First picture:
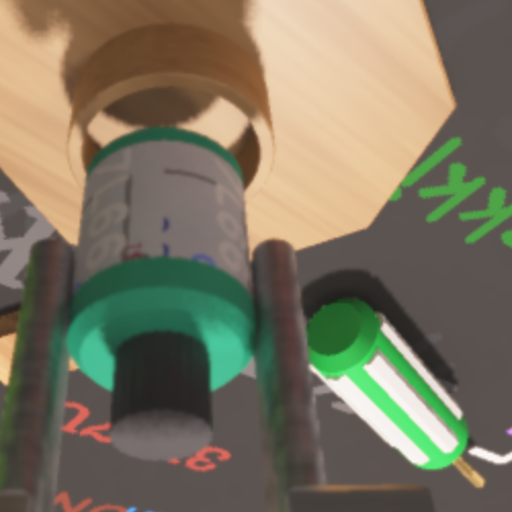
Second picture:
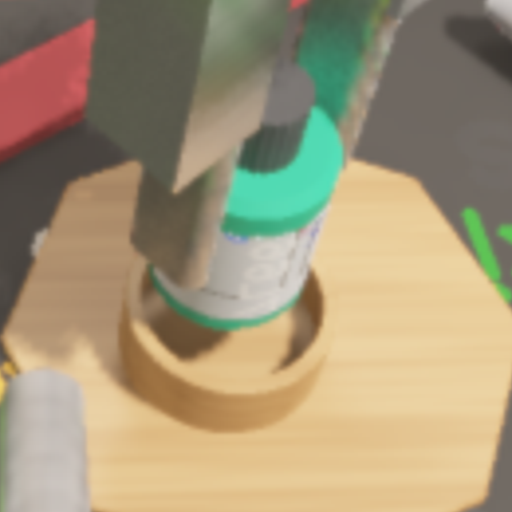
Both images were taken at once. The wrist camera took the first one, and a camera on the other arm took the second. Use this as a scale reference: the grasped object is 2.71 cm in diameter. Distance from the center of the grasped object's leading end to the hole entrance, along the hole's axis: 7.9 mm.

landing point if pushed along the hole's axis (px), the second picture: (218, 293)
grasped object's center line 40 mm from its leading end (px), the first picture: (162, 380)
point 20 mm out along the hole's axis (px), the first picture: (171, 240)
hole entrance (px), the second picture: (232, 298)
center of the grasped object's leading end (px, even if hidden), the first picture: (164, 178)
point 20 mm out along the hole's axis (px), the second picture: (249, 234)
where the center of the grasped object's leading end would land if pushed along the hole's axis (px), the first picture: (165, 148)
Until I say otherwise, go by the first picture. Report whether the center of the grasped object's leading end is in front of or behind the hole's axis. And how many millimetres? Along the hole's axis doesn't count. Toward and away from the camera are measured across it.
in front, 2.4 mm
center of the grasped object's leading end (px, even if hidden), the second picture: (224, 268)
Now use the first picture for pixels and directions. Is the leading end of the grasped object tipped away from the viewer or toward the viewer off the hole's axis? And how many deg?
0 degrees
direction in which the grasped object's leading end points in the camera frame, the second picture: [-0.04, 0.54, 0.84]
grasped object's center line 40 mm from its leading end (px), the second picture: (261, 124)
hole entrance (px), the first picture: (171, 158)
